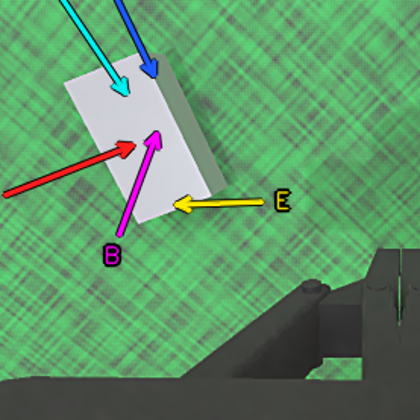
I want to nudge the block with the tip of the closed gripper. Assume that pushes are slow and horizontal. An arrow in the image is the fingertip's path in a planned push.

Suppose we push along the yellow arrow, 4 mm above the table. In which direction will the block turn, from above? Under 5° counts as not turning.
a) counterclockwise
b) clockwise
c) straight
b

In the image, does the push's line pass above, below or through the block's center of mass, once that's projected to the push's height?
Below it

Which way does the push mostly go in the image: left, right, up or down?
left

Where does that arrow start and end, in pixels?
From (261, 201) to (177, 204)
